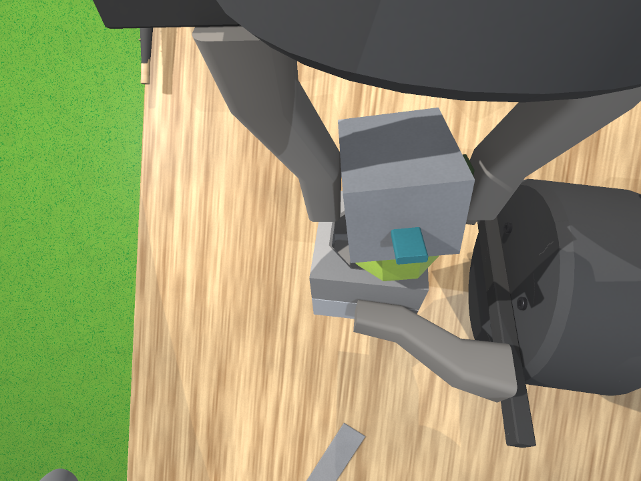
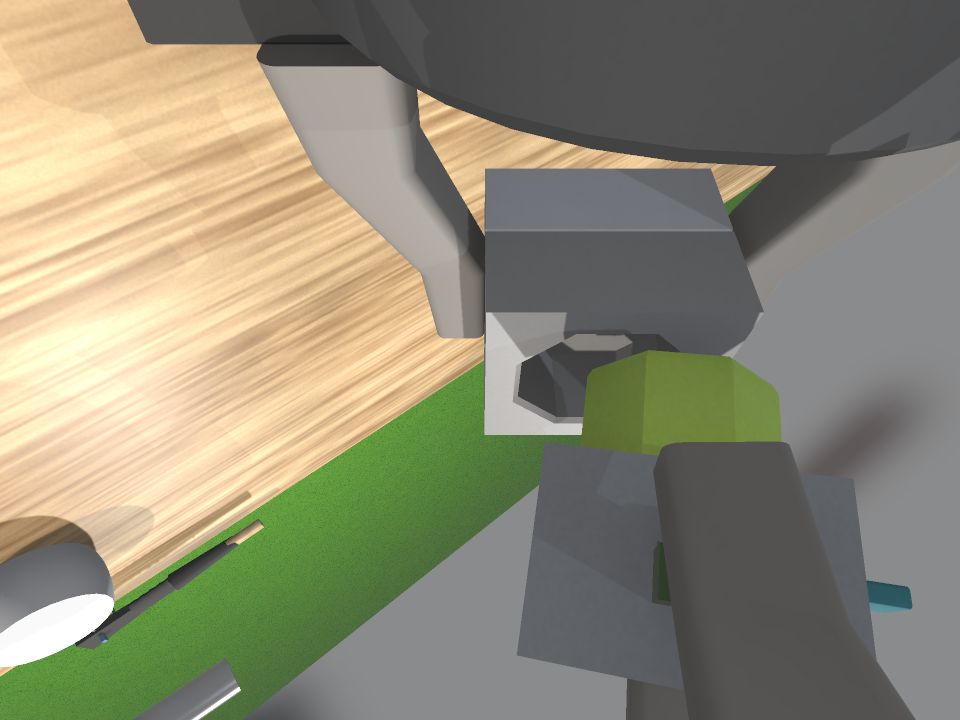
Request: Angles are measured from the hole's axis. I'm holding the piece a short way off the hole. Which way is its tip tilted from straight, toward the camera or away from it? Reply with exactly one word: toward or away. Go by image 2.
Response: toward
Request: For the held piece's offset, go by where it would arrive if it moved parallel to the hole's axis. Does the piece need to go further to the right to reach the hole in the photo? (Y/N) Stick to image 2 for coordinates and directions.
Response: N
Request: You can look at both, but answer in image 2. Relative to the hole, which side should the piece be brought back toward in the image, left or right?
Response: Left
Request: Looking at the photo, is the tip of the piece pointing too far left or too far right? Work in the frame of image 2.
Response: It's pointing too far right.
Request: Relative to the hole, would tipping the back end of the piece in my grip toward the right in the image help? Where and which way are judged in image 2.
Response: Yes
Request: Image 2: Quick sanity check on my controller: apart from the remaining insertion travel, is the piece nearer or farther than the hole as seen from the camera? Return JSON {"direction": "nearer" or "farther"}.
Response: {"direction": "nearer"}
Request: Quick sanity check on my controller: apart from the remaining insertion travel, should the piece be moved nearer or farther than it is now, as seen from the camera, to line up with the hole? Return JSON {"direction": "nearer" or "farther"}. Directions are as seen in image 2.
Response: {"direction": "farther"}
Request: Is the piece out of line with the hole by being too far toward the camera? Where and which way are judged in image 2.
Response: Yes
